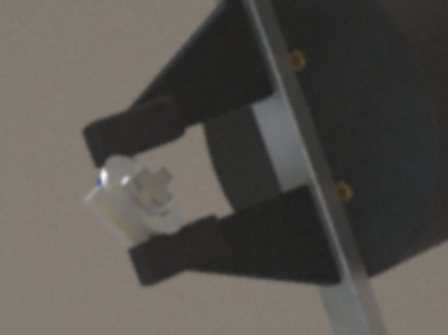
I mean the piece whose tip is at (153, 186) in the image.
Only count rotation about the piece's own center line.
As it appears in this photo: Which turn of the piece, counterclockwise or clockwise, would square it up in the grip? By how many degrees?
Clockwise, 24.1 deg
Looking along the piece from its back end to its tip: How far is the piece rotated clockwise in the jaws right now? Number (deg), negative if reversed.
24.1
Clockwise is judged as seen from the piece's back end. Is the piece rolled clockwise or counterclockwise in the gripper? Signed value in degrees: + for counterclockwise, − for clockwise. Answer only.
-24.1
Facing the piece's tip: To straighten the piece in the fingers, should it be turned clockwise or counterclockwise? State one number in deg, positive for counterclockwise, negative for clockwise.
-24.1
